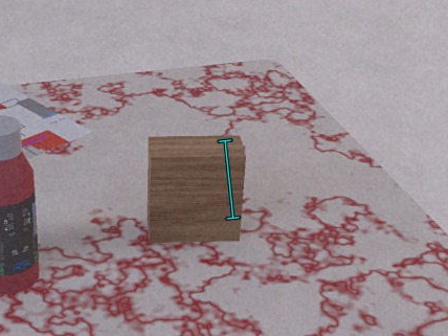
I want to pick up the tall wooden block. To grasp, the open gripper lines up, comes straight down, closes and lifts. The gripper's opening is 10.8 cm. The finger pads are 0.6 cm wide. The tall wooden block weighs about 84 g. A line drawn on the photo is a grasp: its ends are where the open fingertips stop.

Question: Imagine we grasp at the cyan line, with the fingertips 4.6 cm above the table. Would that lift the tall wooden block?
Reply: Yes.
